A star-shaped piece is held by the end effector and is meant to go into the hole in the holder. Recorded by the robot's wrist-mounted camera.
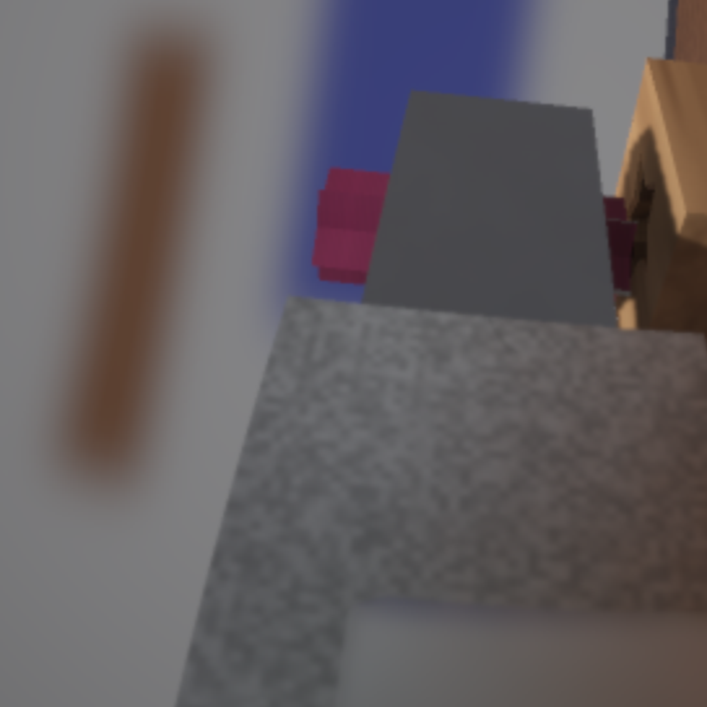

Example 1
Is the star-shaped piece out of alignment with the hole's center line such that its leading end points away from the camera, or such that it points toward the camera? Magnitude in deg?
Away, 2°
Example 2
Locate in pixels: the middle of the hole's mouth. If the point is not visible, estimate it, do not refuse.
[638, 223]
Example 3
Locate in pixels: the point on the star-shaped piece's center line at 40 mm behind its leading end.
[337, 226]
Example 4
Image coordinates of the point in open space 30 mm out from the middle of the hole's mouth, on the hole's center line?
[421, 204]
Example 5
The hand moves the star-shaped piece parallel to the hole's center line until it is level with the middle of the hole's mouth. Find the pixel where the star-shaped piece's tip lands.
[632, 255]
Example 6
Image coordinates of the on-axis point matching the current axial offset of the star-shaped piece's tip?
[628, 222]
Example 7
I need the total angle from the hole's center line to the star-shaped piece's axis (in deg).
2°
